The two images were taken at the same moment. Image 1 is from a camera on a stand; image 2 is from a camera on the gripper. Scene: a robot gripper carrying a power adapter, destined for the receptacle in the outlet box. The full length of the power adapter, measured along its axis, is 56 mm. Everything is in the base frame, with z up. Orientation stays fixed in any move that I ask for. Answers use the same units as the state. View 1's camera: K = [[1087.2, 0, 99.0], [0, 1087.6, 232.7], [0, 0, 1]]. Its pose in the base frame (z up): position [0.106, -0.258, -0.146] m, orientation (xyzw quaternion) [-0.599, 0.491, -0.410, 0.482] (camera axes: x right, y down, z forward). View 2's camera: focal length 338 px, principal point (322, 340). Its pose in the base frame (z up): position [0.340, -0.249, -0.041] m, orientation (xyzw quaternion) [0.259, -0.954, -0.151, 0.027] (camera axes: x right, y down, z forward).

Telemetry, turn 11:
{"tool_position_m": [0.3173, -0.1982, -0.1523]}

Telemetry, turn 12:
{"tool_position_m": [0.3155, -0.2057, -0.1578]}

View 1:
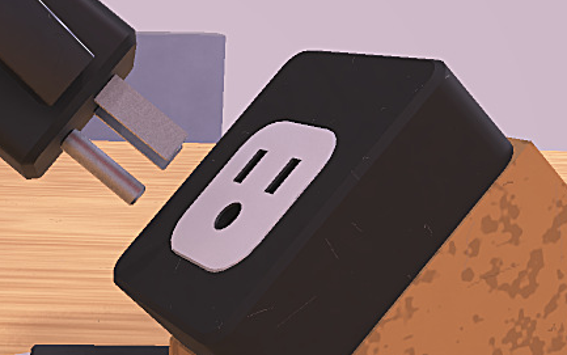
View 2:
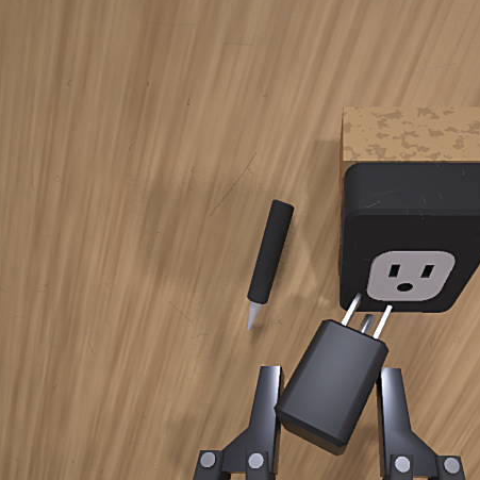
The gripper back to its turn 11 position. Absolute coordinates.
[0.3173, -0.1982, -0.1523]
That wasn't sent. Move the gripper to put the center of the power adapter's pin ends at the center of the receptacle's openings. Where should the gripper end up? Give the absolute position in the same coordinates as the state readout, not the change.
[0.3097, -0.2230, -0.1595]
